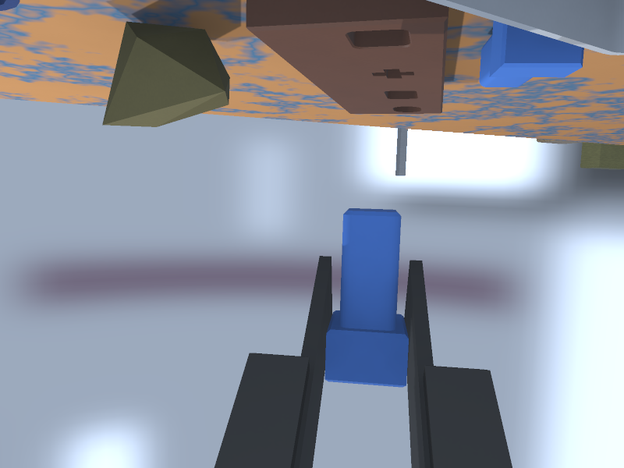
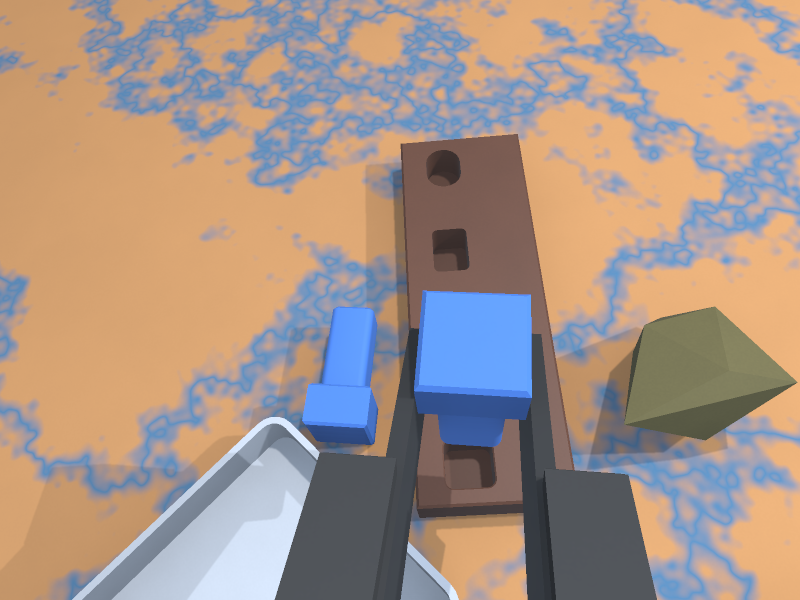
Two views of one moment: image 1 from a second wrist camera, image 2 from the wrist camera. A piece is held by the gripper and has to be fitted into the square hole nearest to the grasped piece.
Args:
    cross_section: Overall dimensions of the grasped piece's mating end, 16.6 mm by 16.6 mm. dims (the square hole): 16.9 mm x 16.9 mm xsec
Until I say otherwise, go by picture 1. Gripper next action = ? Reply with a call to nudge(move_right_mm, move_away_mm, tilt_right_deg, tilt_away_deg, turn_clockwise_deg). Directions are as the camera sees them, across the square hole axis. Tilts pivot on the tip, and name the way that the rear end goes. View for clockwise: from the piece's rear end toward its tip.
nudge(0.0, -0.1, 0, 0, -7)
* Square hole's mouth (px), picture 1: (379, 40)
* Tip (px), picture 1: (372, 210)
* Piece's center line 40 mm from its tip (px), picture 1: (366, 340)
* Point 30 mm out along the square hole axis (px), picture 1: (374, 145)
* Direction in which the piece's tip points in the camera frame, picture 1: [0.03, -0.99, -0.11]
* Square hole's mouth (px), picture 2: (469, 462)
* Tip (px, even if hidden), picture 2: (471, 416)
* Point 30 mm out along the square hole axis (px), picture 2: (470, 437)
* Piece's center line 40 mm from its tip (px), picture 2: (473, 358)
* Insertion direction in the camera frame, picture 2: [0.08, 0.48, 0.87]
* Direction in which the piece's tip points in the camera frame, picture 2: [0.09, 0.48, 0.87]
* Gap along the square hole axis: 49 mm
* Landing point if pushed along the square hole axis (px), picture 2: (468, 462)
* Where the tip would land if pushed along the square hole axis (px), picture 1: (379, 40)
